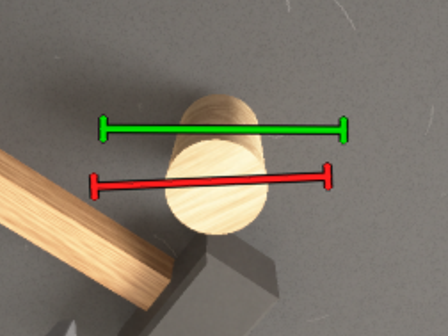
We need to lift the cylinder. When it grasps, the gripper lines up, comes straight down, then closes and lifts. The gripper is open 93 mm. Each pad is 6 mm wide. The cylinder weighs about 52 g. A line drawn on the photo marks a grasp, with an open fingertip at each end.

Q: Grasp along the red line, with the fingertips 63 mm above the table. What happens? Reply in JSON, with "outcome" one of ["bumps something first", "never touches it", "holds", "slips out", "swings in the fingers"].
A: {"outcome": "holds"}
